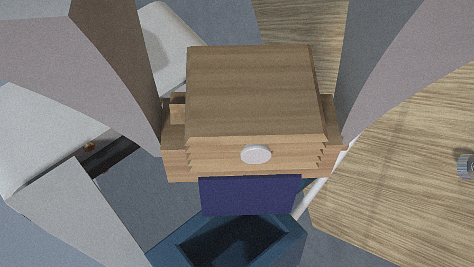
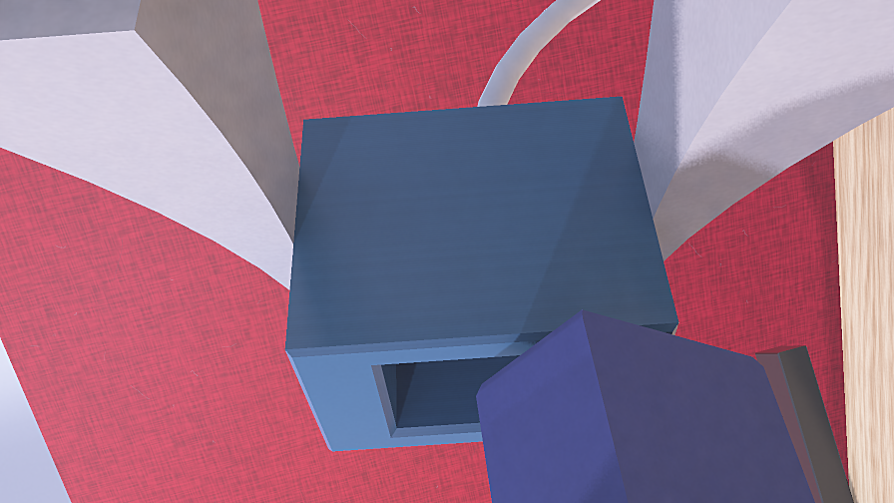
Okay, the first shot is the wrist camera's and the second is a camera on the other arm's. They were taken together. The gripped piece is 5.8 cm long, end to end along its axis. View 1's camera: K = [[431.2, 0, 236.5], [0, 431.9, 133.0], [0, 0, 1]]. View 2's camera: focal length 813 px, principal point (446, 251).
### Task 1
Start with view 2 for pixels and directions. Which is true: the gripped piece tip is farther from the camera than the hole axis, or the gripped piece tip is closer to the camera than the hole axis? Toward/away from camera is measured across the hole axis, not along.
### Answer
Closer

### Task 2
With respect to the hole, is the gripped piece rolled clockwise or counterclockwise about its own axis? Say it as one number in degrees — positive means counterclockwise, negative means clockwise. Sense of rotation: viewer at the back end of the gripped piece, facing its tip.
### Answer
-37

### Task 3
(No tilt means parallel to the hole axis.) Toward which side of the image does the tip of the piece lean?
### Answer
Left

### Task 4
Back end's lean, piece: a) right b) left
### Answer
a

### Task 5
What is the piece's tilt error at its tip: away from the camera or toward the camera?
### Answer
The tip is off by 2° toward the camera.

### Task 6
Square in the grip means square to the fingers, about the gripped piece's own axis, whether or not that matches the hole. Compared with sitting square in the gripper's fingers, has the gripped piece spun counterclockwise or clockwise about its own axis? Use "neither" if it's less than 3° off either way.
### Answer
neither

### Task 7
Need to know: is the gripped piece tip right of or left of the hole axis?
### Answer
Right

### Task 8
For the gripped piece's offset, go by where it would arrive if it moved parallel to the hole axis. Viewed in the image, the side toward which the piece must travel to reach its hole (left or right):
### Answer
Left
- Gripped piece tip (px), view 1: (244, 190)
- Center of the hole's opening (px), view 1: (232, 237)
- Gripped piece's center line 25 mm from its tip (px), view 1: (247, 154)
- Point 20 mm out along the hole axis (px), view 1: (228, 216)
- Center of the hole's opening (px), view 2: (503, 396)
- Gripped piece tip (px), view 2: (618, 370)
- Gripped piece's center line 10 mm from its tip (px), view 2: (639, 447)
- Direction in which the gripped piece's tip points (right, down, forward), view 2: [-0.12, -0.81, 0.57]
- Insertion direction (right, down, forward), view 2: [-0.05, -0.81, 0.59]
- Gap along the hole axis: 2 mm
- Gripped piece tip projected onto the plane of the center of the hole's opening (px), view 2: (615, 354)
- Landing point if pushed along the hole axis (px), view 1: (245, 193)

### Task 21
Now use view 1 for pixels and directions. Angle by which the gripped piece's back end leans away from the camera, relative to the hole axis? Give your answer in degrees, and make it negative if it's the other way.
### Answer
+1

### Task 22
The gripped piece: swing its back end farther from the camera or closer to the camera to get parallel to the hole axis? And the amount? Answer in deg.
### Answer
1° closer
